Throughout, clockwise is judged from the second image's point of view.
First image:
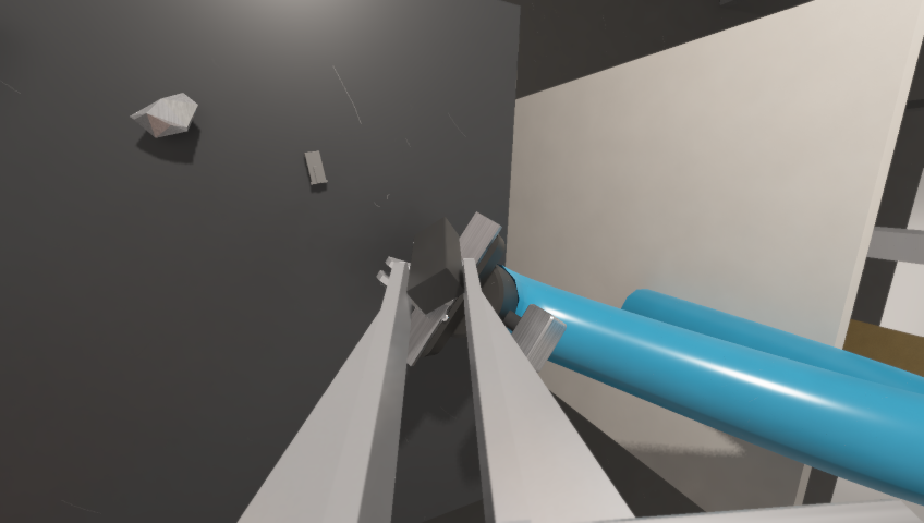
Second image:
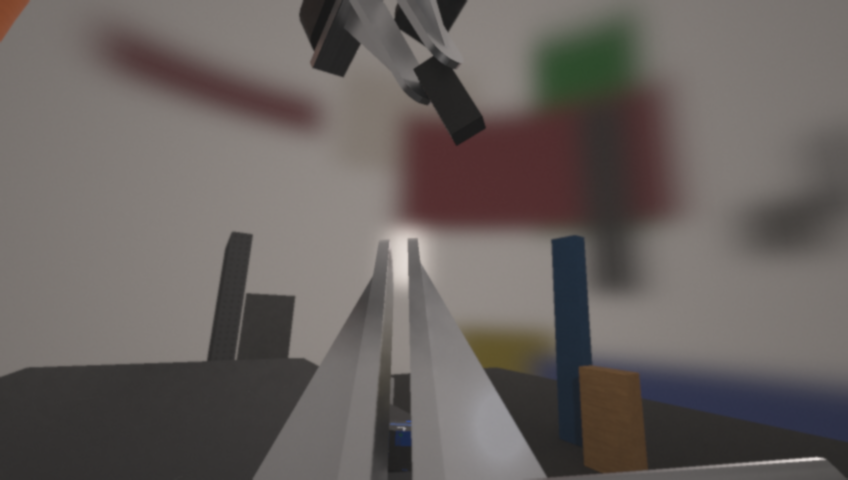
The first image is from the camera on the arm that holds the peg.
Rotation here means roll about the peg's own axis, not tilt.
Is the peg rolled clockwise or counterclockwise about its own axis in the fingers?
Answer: clockwise
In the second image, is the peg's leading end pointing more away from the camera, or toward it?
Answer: toward
